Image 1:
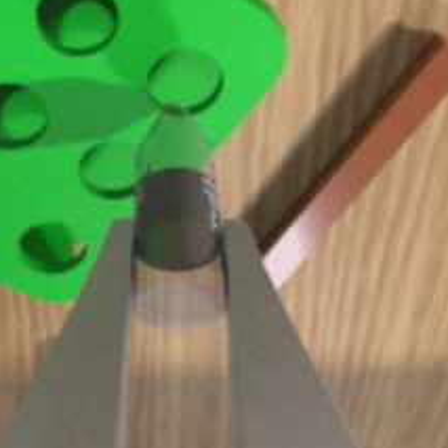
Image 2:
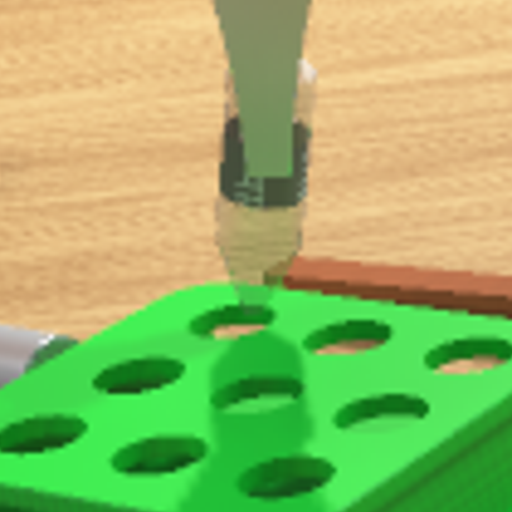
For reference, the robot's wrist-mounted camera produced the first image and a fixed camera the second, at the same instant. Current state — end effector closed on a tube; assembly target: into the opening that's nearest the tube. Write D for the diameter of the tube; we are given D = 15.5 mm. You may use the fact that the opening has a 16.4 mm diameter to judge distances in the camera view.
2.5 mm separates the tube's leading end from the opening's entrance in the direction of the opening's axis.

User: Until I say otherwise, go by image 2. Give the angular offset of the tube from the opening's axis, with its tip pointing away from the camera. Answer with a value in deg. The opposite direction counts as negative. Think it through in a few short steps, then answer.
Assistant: If it were straight, the tube would be seen about 70° from end-on
It's seen about 64° from end-on
Its rear end leans 70 - 64 = 6° toward the camera, so its tip points away from the camera
Final answer: +6
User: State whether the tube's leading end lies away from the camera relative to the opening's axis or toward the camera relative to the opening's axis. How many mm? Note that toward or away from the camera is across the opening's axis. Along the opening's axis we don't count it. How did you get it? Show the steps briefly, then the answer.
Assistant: Image 2: tip at [252, 310], opening at [231, 320]
Image 1: tip at [173, 107], opening at [185, 83]
Let g be the gap along the axis, d the offset away from image 2's camera, and s the offset to the right in image 2
s ≈ 4.0 mm
In image 2 it looks 1.3 mm out along the axis: 0.94 g + 0.35 d = 1.3
In image 1 it looks -3.6 mm across the axis (right is positive): 0.99 d - 0.14 s = -3.6
Solving: g = 2.5 mm, d = -3.1 mm
Final answer: Toward, 3.1 mm
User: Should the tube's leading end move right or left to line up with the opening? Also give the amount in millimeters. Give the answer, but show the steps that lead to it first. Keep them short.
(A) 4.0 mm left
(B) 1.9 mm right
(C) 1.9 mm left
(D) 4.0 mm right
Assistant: Tip at [252, 310], opening at [231, 320]
Gap along the axis ≈ 2.5 mm
Pushed straight in, it lands at [254, 323]
Its miss has a component of 22.2 px right
Scale that way ≈ 5.51 px/mm
Offset = 22.2 / 5.51 = 4.0 mm
Final answer: A
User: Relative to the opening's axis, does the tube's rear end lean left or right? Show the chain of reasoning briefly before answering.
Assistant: Tip at [252, 310]
20 mm back along its center line: [261, 209]
If it were straight, that would be at [236, 205]
The difference has a component of 24.1 px right
At about 5.61 px/mm, that's 24.1 / 5.61 = 4.3 mm
Its rear end leans asin(4.3 / 20) = 12° that way, so its tip points left
Final answer: Right
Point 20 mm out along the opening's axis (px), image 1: [198, 135]
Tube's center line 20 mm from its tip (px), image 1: [176, 180]
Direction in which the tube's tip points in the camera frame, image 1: [-0.02, -0.69, 0.72]
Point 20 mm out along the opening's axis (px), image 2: [215, 217]
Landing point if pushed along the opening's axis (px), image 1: [172, 101]
